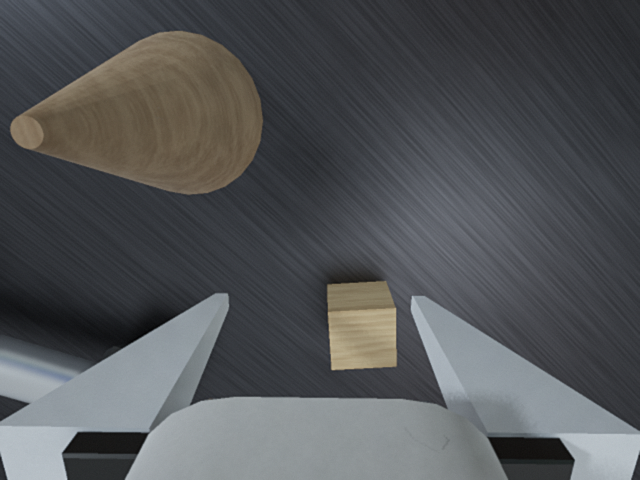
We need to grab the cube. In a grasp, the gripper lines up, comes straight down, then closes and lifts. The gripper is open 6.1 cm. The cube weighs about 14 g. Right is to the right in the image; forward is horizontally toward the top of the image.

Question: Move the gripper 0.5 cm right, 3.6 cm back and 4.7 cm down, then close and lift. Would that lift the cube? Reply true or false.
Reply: true

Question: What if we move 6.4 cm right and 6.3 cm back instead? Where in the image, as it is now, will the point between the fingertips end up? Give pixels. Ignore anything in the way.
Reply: (490, 452)

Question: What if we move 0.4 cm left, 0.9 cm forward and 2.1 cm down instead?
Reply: (308, 255)

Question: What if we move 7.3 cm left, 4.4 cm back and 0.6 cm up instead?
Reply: (112, 420)

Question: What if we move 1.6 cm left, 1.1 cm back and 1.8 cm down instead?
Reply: (277, 306)
